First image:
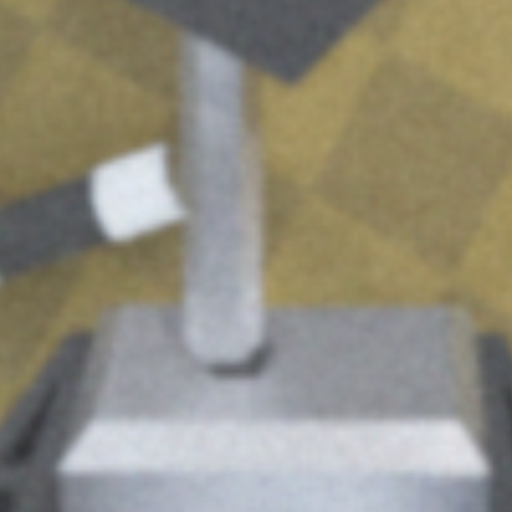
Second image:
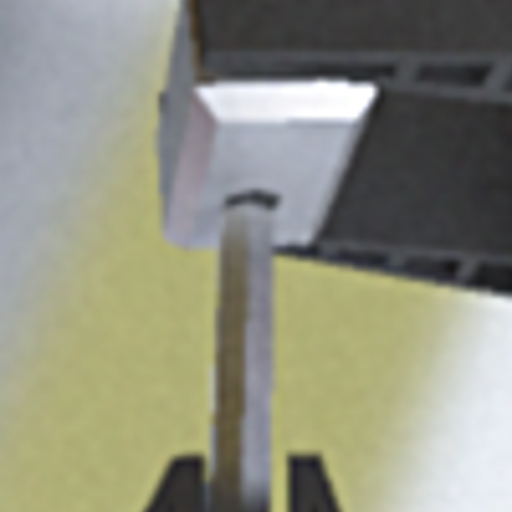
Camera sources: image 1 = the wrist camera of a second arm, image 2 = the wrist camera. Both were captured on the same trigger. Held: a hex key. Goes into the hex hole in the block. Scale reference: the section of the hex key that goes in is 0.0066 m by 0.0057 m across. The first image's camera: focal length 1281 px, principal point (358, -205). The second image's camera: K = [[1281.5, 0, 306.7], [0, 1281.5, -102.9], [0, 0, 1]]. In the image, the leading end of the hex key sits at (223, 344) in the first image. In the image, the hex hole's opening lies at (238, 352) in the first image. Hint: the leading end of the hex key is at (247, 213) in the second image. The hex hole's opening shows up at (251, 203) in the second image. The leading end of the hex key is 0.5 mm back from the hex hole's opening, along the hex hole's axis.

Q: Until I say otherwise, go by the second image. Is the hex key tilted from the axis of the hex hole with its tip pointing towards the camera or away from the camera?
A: away
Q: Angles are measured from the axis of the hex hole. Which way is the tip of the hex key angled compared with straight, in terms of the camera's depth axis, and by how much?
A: Away from the camera, 2°
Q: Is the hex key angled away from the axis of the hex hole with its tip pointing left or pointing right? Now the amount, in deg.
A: 7 deg right
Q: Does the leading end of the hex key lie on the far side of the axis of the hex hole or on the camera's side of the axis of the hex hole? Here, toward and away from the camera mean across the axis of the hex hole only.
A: far side
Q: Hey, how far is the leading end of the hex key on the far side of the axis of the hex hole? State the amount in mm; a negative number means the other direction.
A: 1
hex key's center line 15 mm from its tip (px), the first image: (222, 184)
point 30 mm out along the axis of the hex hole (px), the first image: (229, 44)
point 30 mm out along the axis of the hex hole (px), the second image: (285, 498)
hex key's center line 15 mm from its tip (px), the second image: (243, 350)
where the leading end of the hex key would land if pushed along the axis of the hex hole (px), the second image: (247, 209)
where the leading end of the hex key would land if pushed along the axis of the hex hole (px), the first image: (223, 349)
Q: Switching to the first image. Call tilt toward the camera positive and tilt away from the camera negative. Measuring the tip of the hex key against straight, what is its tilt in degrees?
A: +7°
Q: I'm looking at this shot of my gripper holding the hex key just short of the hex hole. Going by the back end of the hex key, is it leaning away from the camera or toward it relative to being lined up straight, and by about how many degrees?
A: Away from the camera, 7°
